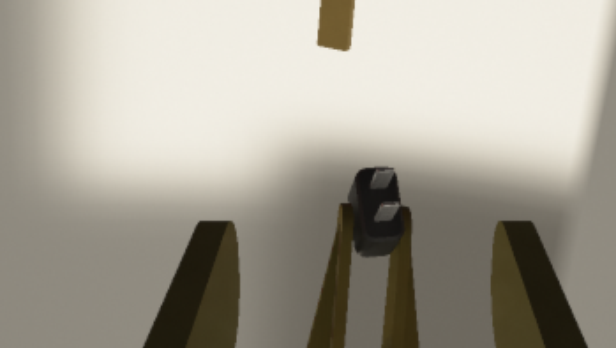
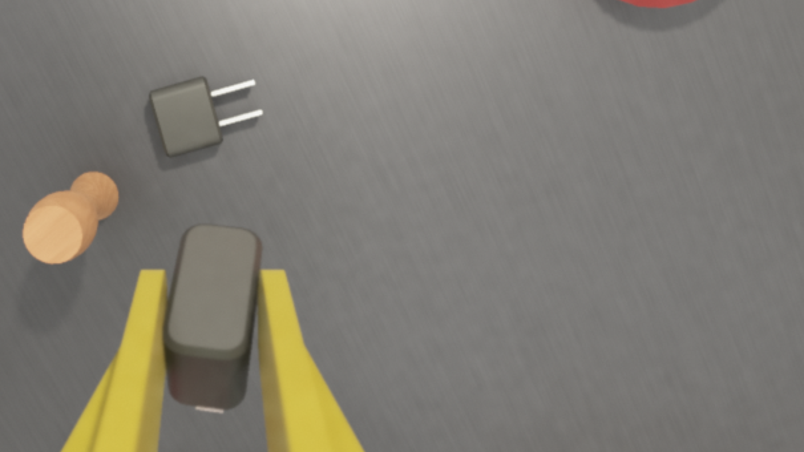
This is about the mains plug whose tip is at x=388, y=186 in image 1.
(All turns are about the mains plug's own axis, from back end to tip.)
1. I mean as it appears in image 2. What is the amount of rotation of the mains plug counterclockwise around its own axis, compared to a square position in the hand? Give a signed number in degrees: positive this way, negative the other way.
-8
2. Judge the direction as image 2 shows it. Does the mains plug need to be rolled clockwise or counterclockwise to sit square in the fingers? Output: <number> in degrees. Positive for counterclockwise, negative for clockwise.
8
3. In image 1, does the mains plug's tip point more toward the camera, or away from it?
Toward
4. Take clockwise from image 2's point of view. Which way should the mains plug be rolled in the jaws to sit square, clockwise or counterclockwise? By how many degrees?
8 degrees counterclockwise
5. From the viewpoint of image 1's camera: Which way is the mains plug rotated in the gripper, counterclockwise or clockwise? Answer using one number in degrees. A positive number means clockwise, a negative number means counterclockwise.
-8
